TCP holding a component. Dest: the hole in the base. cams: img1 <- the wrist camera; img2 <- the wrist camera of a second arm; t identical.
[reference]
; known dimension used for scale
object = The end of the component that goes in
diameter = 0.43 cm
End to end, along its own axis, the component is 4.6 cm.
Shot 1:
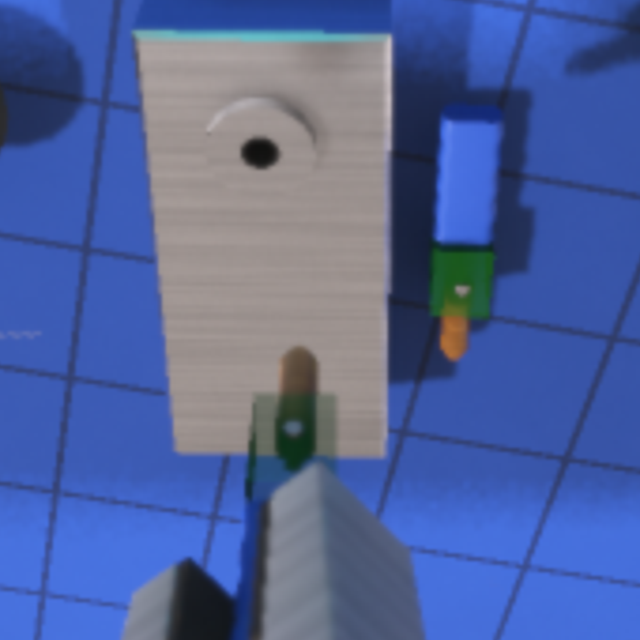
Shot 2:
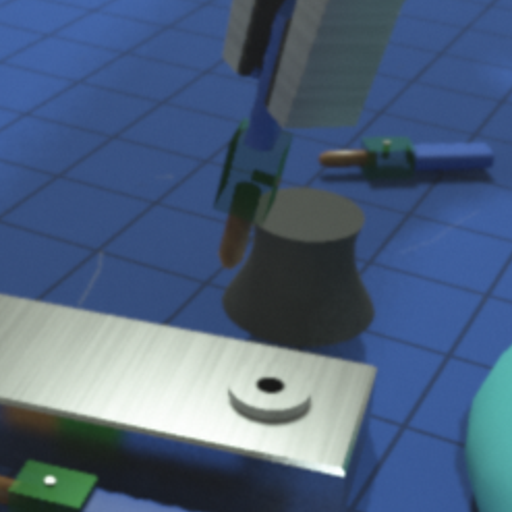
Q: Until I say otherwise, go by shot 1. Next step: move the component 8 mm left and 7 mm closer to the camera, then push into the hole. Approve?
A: Not yet. Tilt the component's tail end 10 degrees farther from the camera, pivoting on its tip. Then make that move, and push it straight in.
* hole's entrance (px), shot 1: [260, 153]
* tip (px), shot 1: [299, 353]
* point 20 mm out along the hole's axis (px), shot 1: [244, 260]
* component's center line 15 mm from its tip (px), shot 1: [294, 447]
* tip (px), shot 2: [228, 265]
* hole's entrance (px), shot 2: [270, 385]
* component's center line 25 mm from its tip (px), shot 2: [263, 134]
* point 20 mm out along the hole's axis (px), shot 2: [278, 288]
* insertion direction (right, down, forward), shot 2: [-0.05, 0.87, 0.50]
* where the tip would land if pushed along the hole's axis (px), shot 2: [219, 397]
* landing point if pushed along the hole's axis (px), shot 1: [312, 199]
